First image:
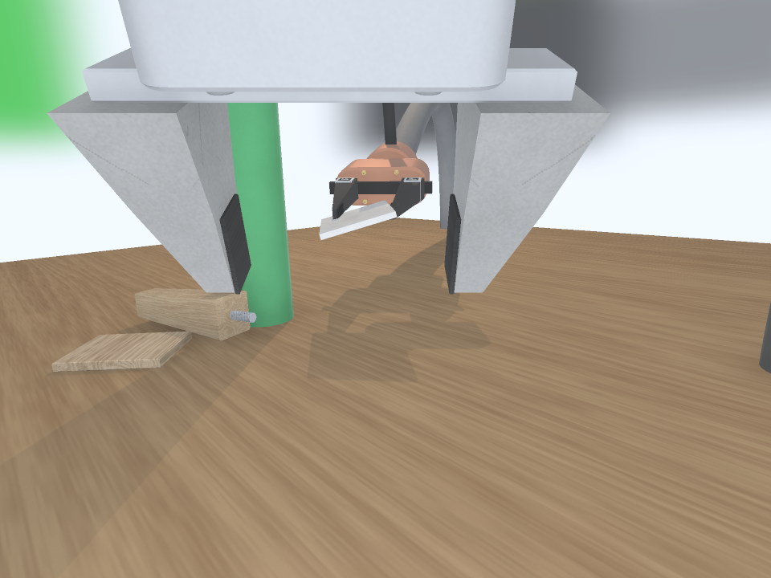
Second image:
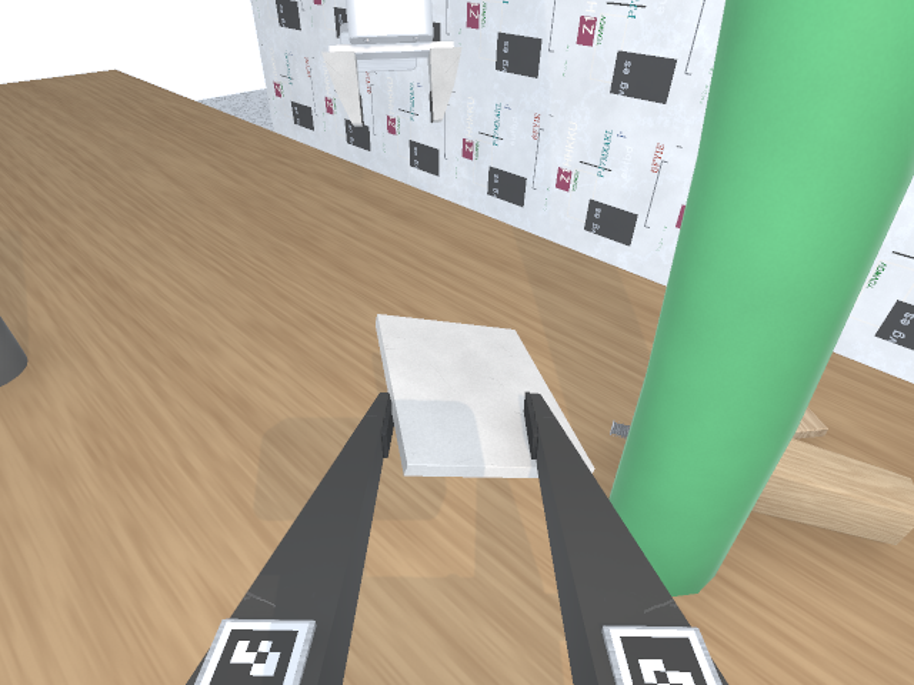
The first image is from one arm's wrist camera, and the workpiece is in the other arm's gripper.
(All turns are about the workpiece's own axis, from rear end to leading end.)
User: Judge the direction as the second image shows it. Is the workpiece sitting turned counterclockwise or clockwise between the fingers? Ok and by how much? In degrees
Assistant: 15° clockwise
